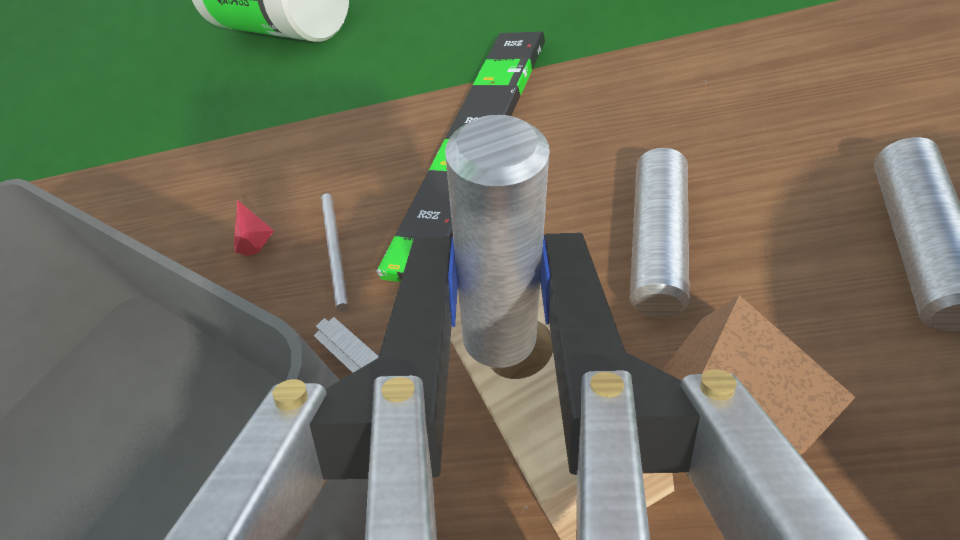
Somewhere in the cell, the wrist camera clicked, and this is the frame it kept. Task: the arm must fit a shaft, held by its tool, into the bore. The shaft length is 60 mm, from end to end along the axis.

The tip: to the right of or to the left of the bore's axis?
left
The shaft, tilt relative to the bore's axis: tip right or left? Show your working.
Tip at [499, 340]
50 mm back along its center line: [497, 186]
If it were straight, that would be at [432, 194]
The difference has a component of 63.0 px right
At about 5.64 px/mm, that's 63.0 / 5.64 = 11.2 mm
Its top leans asin(11.2 / 50) = 13° that way, so its tip points left
=> left
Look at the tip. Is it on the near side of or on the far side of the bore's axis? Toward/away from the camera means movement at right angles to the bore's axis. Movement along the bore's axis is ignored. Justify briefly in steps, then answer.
Tip at [499, 340], bore at [519, 347]
Gap along the axis ≈ 9.1 mm
Pushed straight in, it lands at [508, 359]
Its miss has a component of 6.1 px to the near side
Scale that way ≈ 3.42 px/mm
Offset = 6.1 / 3.42 = 1.8 mm
=> near side
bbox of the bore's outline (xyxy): [485, 317, 553, 379]
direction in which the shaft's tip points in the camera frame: [0.03, 0.62, 0.78]
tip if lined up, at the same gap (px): [510, 328]
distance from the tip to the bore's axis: 4.0 mm
